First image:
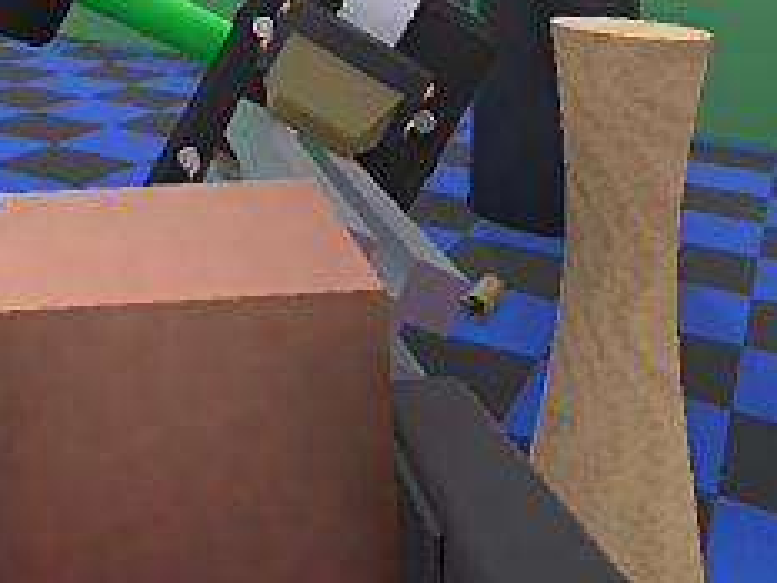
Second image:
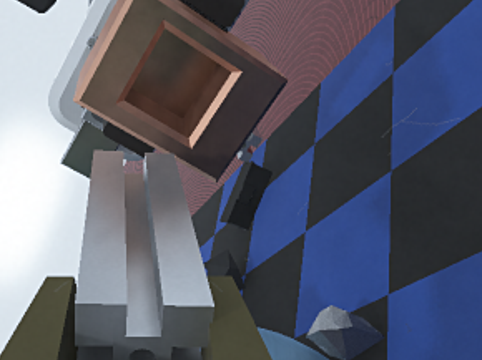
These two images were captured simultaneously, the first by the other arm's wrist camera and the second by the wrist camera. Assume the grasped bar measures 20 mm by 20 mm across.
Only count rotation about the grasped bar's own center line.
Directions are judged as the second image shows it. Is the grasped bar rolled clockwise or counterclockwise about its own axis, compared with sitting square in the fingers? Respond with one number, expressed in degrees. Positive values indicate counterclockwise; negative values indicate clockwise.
-4

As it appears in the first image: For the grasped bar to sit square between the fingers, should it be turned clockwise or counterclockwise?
clockwise
